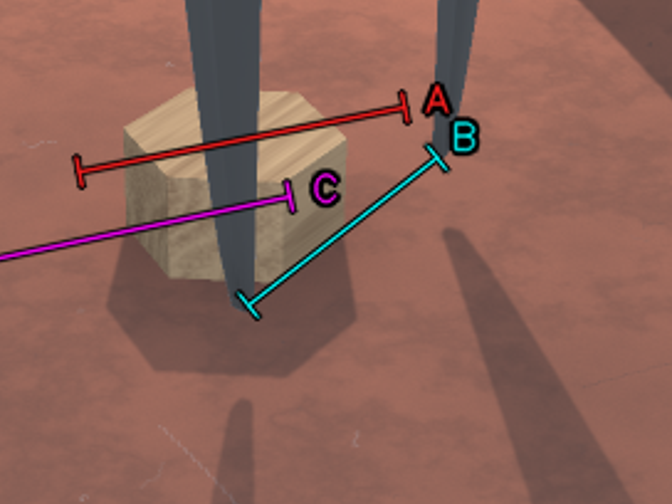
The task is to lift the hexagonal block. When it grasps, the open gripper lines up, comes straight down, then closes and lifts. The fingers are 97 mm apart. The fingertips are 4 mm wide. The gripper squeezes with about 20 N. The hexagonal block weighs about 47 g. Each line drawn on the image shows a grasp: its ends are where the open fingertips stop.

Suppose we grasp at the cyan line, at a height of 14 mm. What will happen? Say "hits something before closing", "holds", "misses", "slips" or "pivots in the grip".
misses
